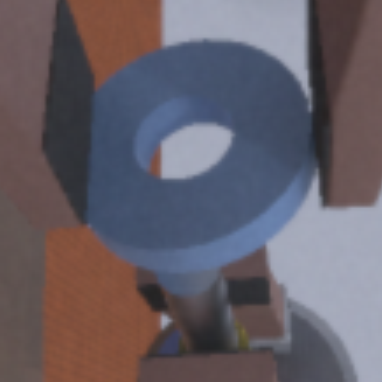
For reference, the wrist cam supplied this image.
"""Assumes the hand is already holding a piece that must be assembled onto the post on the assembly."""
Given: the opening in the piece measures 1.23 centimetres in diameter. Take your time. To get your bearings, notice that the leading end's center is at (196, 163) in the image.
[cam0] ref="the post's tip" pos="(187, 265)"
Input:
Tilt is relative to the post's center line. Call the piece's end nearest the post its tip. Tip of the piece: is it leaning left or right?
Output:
Right.
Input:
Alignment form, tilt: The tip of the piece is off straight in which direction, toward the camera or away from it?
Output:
The tip is off straight by 5° toward the camera.
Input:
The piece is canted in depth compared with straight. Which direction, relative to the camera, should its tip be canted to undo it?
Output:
Away from the camera
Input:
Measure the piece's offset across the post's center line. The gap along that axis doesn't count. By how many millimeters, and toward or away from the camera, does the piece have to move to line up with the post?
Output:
5.0 mm toward the camera.
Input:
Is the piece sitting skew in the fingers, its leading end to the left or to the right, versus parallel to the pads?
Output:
Right
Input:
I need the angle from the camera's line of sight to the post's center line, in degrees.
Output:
25°
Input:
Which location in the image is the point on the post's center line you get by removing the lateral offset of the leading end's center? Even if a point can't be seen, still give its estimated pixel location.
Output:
(169, 206)
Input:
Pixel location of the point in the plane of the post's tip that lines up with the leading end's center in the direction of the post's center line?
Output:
(210, 226)
